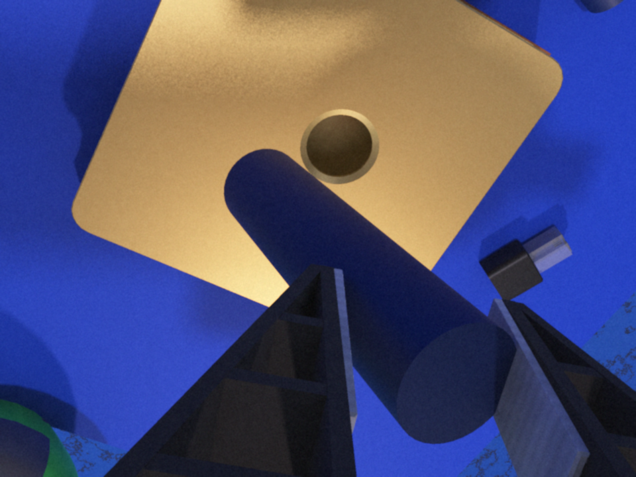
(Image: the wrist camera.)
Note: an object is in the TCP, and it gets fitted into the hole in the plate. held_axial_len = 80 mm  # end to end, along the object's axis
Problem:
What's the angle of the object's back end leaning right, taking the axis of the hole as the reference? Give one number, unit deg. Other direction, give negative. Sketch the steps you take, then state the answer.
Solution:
Tip at (263, 188)
50 mm back along its center line: (359, 285)
If it were straight, that would be at (266, 312)
The difference has a component of 96.1 px right
At about 5.98 px/mm, that's 96.1 / 5.98 = 16.1 mm
Its back end leans asin(16.1 / 50) = 19° that way, so its tip points left
So: 19

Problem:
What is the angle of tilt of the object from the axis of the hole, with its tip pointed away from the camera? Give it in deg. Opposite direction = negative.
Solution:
1

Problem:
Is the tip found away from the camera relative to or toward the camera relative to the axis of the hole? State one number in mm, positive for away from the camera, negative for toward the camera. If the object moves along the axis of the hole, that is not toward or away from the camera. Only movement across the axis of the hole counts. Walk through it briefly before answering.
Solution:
Tip at (263, 188), hole at (339, 147)
Gap along the axis ≈ 52.7 mm
Pushed straight in, it lands at (261, 114)
Its miss has a component of 45.7 px toward the camera
Scale that way ≈ 3.15 px/mm
Offset = 45.7 / 3.15 = 14.5 mm
So: -14.5

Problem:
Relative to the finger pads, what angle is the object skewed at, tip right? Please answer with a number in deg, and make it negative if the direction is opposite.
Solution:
-23
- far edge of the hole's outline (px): (344, 177)
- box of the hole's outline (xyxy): [306, 115, 372, 178]
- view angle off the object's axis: 27°
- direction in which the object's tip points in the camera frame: [-0.38, -0.38, 0.84]
